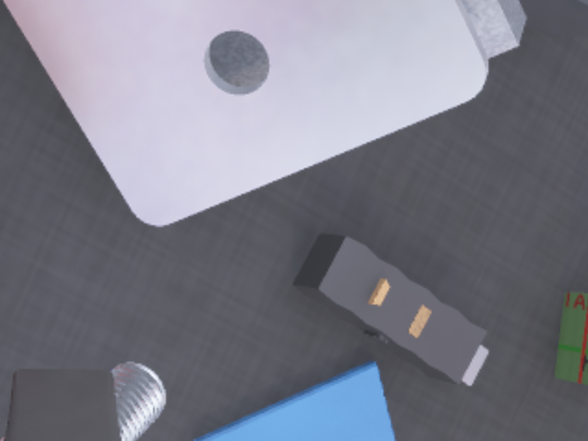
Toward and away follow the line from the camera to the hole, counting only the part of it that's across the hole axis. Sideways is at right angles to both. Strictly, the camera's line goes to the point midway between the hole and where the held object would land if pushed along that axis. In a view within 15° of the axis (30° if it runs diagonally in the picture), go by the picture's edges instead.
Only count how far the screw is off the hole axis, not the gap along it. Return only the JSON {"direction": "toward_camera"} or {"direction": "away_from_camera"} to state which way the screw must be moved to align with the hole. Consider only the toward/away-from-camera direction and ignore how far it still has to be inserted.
{"direction": "toward_camera"}
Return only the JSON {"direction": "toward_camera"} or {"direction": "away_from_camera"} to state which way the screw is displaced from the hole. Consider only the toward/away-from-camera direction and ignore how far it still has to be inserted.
{"direction": "away_from_camera"}
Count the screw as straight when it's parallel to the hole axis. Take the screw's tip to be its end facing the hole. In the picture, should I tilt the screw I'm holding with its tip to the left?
Yes
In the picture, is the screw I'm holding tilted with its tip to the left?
No
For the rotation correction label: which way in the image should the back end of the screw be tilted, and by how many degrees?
Right, 9°
